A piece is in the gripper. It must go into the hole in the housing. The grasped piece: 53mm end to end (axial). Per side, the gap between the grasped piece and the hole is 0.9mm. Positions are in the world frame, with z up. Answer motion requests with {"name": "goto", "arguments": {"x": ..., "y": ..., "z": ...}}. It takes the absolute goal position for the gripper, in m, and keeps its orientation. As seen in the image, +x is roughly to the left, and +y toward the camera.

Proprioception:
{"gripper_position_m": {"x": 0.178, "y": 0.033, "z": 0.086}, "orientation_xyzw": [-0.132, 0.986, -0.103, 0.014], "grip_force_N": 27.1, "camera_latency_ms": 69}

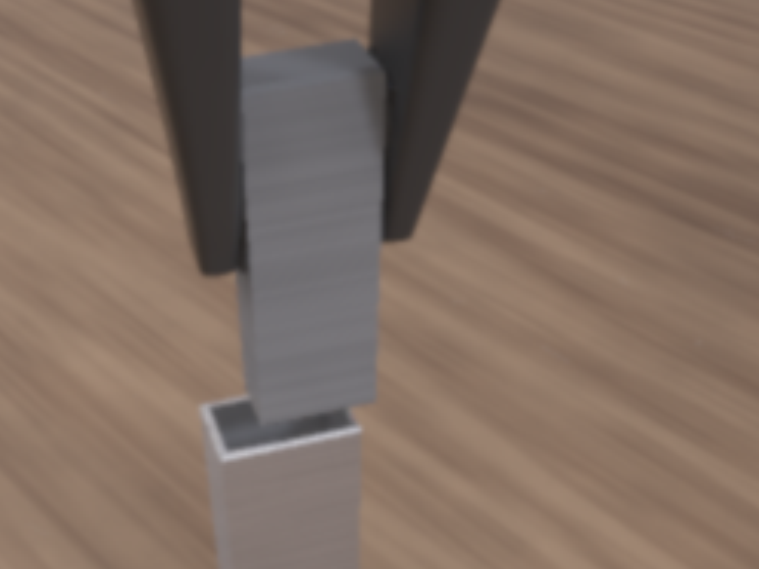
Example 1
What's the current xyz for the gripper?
{"x": 0.178, "y": 0.033, "z": 0.086}
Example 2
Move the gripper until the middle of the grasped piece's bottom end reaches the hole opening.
{"name": "goto", "arguments": {"x": 0.183, "y": 0.035, "z": 0.084}}
